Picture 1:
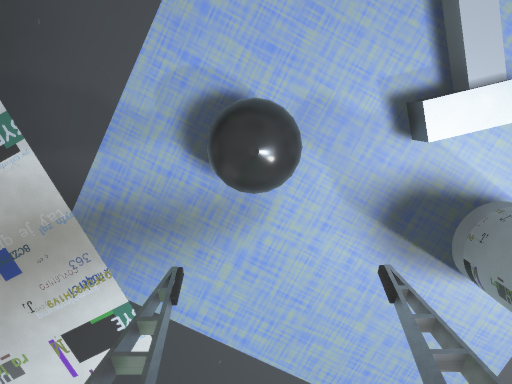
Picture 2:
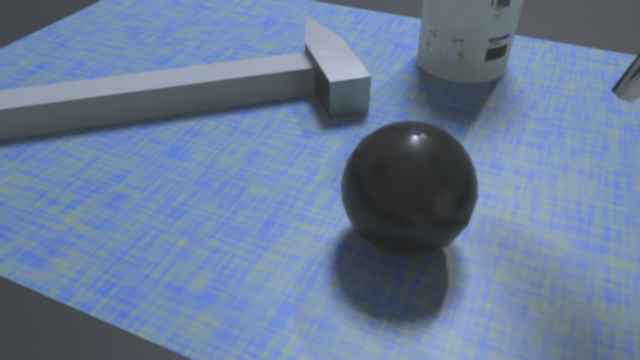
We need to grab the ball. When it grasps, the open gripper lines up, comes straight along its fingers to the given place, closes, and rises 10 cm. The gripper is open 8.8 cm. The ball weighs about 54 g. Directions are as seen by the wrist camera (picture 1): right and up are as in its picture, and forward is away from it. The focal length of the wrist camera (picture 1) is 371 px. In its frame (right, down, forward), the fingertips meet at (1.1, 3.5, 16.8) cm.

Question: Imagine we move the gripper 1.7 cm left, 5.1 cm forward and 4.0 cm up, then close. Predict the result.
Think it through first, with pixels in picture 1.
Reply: Open fingertips: (170, 183) and (320, 182)
Their height above the table: 3.2 cm
Way in: clear.
The fingers overlap it by 1.2 cm from their tips.
They meet a corner or a slope.
That's too steep for friction to hold.
Answer: It slips out as the fingers close.

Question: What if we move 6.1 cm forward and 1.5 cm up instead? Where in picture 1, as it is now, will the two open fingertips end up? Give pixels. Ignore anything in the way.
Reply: (202, 224) and (344, 223)

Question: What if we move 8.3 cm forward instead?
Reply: (207, 244) and (337, 243)

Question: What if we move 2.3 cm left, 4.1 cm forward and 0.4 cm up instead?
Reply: (156, 248) and (312, 246)
